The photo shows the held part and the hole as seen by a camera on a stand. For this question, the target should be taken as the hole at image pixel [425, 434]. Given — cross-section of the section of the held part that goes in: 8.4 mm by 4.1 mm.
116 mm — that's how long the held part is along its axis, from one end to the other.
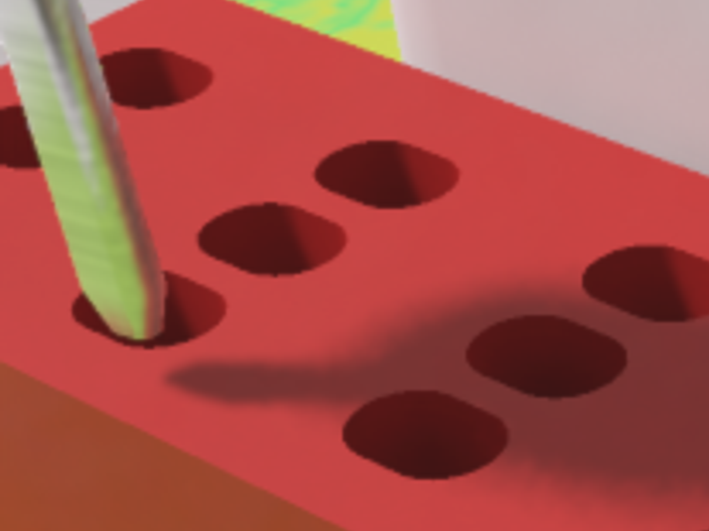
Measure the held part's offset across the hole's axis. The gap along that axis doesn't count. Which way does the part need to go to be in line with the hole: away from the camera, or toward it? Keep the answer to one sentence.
It needs to go toward the camera.
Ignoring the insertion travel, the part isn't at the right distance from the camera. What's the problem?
It's too far from the camera.
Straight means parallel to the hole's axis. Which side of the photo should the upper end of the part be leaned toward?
The right.
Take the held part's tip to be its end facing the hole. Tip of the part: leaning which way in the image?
Right
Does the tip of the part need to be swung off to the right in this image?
No.
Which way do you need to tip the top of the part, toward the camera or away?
toward
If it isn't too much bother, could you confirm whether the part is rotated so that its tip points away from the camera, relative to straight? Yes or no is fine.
No
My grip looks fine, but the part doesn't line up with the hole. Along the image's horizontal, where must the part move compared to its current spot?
To the right of it.
